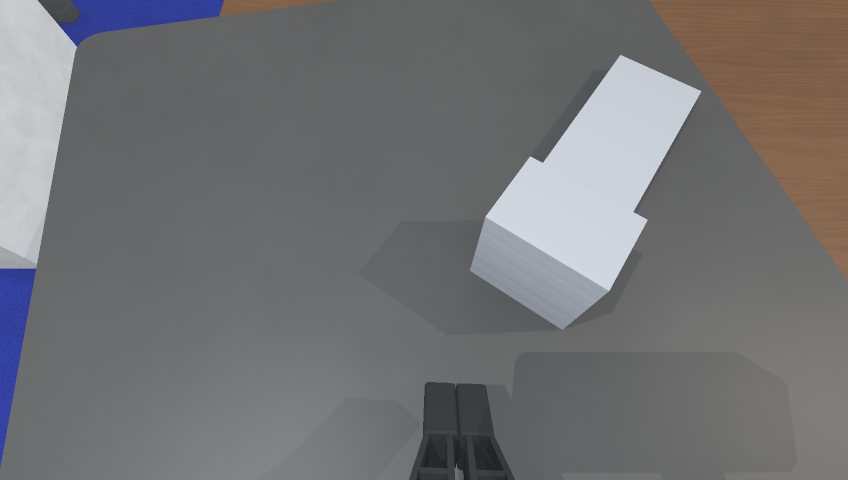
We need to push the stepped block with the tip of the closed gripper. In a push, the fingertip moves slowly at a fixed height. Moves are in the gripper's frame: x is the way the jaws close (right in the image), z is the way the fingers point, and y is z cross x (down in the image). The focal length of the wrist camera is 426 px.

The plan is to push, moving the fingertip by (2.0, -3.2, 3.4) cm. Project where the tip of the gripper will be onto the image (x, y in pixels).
(514, 255)

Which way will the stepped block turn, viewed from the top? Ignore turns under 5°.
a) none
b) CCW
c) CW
a

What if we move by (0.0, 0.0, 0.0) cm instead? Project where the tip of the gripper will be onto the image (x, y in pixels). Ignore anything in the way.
(455, 399)

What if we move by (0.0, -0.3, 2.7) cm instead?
(451, 338)
